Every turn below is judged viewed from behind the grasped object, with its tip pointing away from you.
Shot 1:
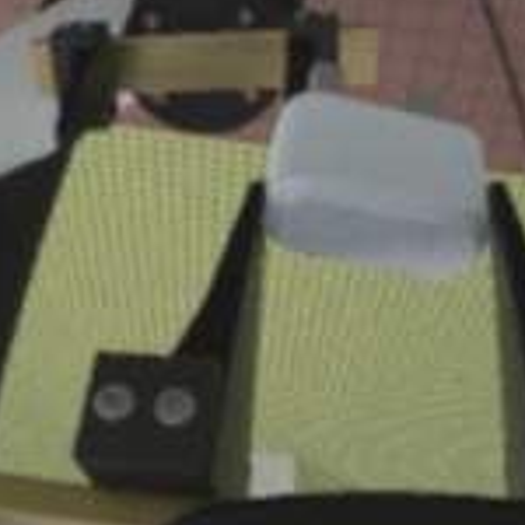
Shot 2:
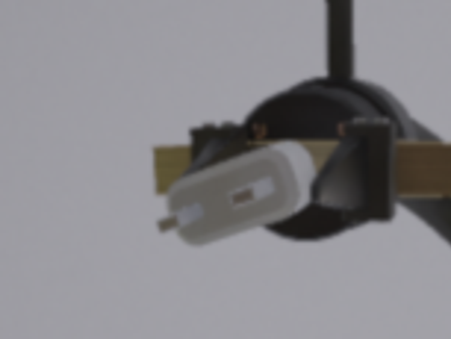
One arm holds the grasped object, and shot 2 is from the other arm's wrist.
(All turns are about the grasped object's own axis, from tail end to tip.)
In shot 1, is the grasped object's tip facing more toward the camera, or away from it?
Away

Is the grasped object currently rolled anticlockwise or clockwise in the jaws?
Clockwise
